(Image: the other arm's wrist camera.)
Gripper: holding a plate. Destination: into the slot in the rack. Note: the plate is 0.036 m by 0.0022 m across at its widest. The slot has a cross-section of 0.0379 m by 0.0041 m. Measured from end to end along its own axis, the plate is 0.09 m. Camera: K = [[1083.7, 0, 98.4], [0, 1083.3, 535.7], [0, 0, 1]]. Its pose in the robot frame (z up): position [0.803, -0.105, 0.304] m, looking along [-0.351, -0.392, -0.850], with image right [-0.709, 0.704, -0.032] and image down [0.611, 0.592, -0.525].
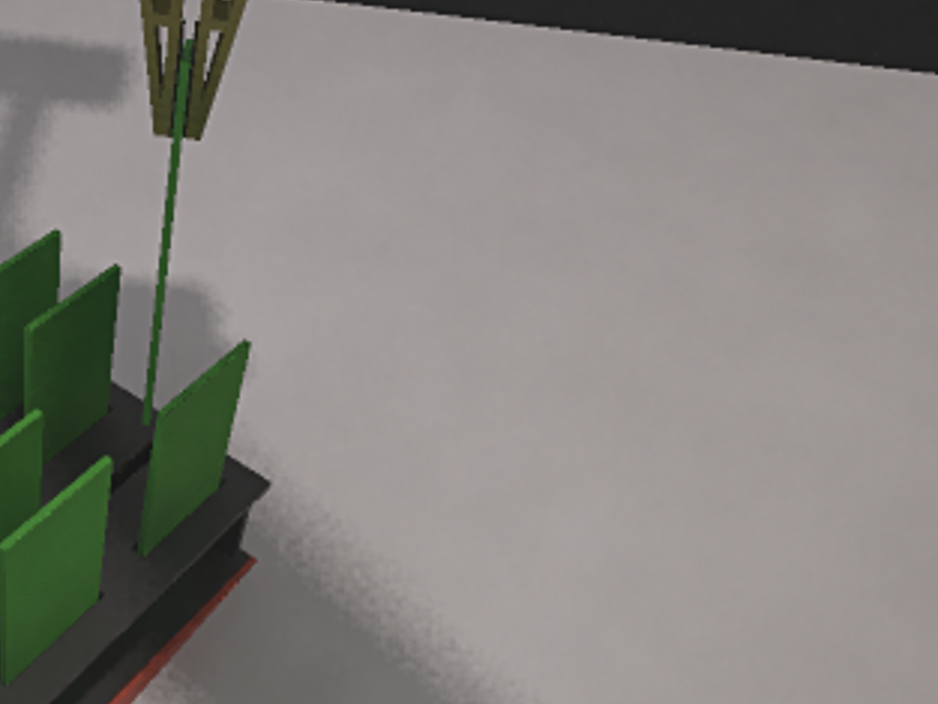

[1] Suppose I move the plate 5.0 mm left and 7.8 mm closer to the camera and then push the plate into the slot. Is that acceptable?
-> No. Swing the plate's rear end 19 deg closer to the camera, pivoting on its tip. Twist it 34 deg clockwise, as seen from its rear end. Then make that move, and push it straight in.
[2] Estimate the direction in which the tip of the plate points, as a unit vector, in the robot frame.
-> [0.38, 0.24, -0.89]
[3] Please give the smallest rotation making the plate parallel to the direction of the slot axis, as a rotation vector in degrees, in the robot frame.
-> [-13, 14, -2]
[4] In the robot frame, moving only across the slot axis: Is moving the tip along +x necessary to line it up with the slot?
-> Yes
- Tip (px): x=149, y=397
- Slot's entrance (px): x=121, y=474
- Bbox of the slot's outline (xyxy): [74, 437, 166, 514]
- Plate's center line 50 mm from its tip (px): x=168, y=219
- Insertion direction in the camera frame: [-0.06, 0.62, 0.79]
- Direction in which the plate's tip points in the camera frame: [-0.07, 0.84, 0.54]
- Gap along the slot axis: 25.1 mm
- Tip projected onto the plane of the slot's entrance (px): x=141, y=457
